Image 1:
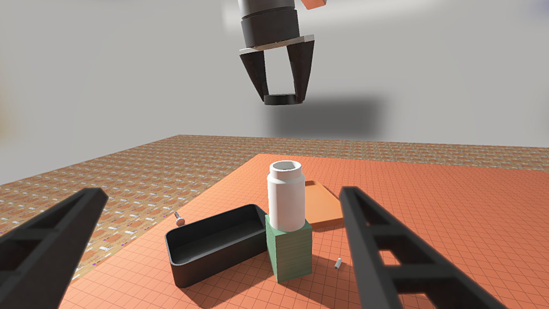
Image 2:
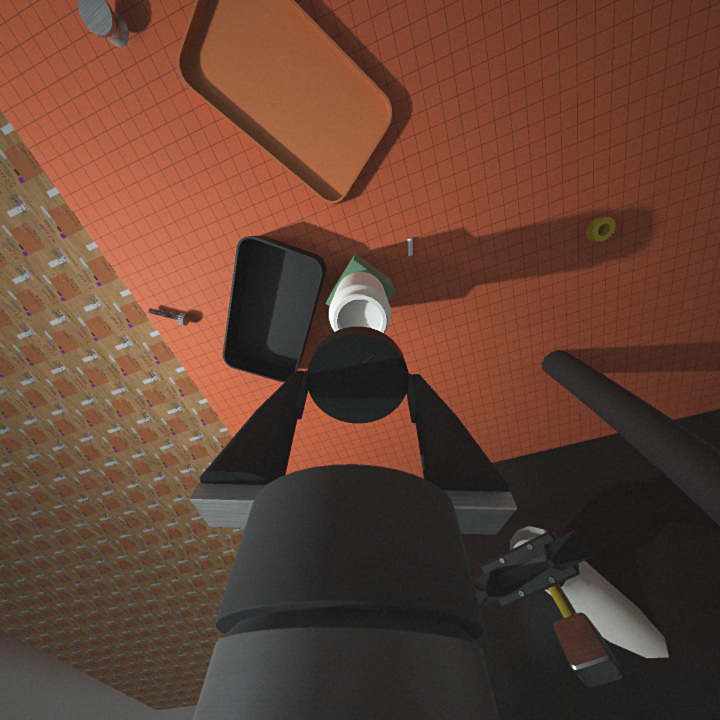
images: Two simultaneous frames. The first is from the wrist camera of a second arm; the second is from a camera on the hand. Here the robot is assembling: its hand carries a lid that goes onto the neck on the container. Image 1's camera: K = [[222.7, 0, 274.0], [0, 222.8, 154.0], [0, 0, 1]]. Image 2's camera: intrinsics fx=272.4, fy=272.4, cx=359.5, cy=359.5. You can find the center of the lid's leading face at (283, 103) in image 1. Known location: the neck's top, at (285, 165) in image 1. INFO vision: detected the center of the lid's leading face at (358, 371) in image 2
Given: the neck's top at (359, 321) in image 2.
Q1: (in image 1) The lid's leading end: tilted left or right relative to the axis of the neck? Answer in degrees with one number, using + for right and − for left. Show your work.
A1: Leading end at (283, 103)
10 mm back along its center line: (283, 95)
If it were straight, that would be at (283, 95)
The difference has a component of 0.0 px right
At about 0.75 px/mm, that's 0.0 / 0.75 = 0.0 mm
Its back end leans asin(0.0 / 10) = 0° that way
=> 0
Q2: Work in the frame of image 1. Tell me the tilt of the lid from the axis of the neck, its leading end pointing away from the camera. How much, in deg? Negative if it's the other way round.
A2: 0
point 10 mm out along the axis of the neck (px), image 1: (285, 158)
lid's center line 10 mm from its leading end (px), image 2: (357, 380)
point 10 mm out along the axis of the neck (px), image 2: (359, 325)
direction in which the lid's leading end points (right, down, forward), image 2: [0.01, -0.43, 0.90]
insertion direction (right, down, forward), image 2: [0.01, -0.43, 0.90]
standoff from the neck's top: 87.9 mm
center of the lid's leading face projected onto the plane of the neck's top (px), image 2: (359, 322)
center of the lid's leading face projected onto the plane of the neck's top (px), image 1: (285, 165)
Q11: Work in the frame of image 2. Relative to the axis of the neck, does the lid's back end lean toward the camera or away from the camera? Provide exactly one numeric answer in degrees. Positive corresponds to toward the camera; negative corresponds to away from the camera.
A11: 0
